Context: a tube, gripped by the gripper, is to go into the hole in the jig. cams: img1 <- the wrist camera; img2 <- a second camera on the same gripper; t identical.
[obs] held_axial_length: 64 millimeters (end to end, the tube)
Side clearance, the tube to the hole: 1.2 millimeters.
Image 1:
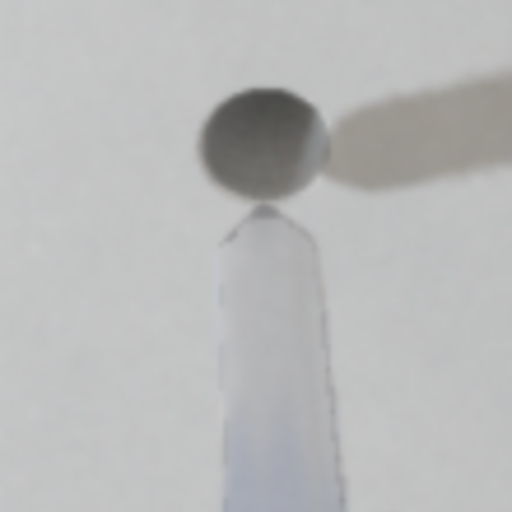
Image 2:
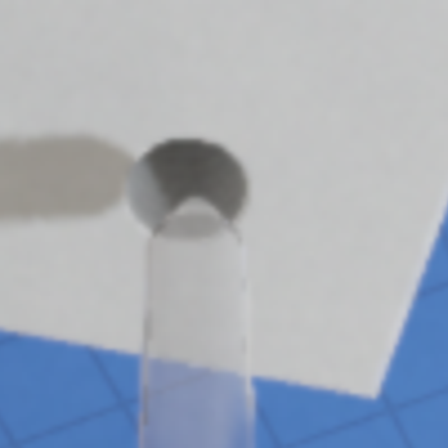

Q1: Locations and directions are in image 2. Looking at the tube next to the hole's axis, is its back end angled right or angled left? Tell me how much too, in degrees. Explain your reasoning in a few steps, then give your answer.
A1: Tip at (195, 206)
30 mm back along its center line: (196, 413)
If it were straight, that would be at (206, 414)
The difference has a component of 9.5 px left
At about 13.02 px/mm, that's 9.5 / 13.02 = 0.7 mm
Its back end leans asin(0.7 / 30) = 1° that way, so its tip points right
=> Left, 1°
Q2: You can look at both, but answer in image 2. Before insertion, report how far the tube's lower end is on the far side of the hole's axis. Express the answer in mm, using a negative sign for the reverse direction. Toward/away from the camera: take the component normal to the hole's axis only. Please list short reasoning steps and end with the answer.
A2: Image 2: tip at (195, 206), hole at (186, 192)
Image 1: tip at (264, 214), hole at (266, 147)
Let g be the gap along the axis, d the offset away from image 2's camera, and s the offset to the right in image 2
s ≈ 0.8 mm
In image 2 it looks 1.3 mm out along the axis: 0.53 g + 0.85 d = 1.3
In image 1 it looks 5.6 mm out along the axis: 0.49 g - 0.85 d + 0.18 s = 5.6
Solving: g = 6.6 mm, d = -2.6 mm
=> -2.6
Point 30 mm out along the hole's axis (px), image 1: (270, 346)
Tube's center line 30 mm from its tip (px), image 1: (279, 431)
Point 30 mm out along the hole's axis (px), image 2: (194, 389)
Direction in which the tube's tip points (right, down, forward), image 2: [-0.01, -0.57, 0.82]
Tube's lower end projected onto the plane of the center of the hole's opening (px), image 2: (193, 168)
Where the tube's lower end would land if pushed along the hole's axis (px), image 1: (263, 174)
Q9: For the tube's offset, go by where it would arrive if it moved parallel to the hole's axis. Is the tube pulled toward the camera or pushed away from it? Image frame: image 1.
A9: pushed
